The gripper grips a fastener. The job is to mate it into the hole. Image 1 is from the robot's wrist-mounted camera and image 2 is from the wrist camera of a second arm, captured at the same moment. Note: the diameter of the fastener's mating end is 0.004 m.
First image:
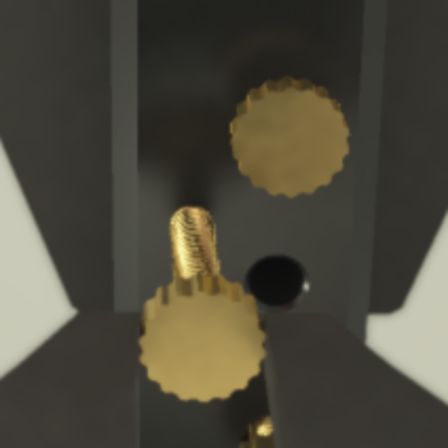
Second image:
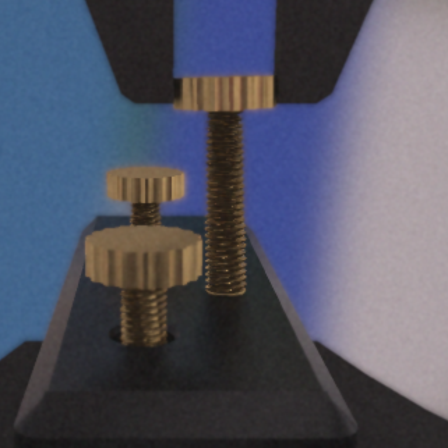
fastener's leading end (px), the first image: (191, 224)
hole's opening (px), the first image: (276, 283)
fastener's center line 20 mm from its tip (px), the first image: (202, 343)
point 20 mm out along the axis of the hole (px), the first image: (296, 402)
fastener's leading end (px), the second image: (225, 292)
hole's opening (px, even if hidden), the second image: (144, 276)
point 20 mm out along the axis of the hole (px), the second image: (144, 82)
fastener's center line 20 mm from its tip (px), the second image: (224, 83)
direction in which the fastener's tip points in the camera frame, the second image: [0.02, 0.98, 0.18]
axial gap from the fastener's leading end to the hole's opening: 0 mm
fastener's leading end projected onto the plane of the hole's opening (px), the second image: (225, 294)
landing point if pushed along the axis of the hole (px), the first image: (191, 223)

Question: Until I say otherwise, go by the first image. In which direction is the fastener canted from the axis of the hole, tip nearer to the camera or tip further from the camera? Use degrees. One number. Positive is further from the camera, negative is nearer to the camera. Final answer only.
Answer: -2

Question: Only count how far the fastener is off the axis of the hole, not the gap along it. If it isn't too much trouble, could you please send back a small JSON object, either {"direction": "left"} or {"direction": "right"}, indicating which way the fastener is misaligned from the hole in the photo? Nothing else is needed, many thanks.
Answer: {"direction": "left"}

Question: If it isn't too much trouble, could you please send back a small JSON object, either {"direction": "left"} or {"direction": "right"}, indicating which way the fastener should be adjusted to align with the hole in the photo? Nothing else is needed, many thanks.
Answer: {"direction": "right"}

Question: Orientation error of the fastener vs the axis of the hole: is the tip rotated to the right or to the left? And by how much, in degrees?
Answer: left, 1°

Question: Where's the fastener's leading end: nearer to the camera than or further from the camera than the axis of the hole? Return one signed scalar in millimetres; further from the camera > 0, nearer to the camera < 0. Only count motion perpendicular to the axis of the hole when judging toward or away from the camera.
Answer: -7

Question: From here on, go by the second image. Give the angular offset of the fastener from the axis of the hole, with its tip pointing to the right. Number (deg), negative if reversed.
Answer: 1

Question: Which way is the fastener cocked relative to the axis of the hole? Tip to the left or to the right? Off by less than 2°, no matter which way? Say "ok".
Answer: ok

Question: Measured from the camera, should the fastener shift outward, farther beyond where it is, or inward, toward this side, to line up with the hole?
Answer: Outward

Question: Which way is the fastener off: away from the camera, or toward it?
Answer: toward
